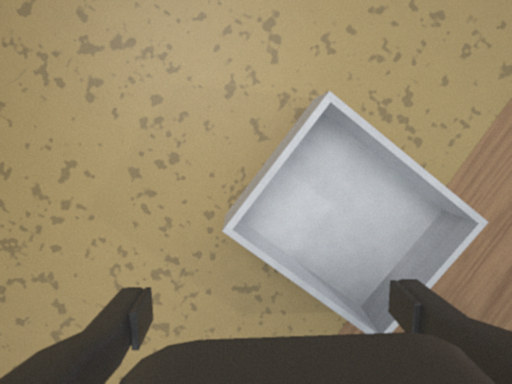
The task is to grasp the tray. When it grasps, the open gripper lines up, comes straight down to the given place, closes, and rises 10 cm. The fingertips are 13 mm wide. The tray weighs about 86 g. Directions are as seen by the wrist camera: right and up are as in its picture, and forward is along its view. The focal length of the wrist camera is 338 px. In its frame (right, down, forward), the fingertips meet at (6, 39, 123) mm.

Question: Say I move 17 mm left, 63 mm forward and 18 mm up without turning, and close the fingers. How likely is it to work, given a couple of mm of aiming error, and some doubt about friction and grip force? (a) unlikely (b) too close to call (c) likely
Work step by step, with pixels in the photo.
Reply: Open fingertips: (157, 232) and (313, 228)
Their height above the table: 45 mm
Way in: clear.
Between the pads: nothing. They close 6 mm short of it.
Answer: a
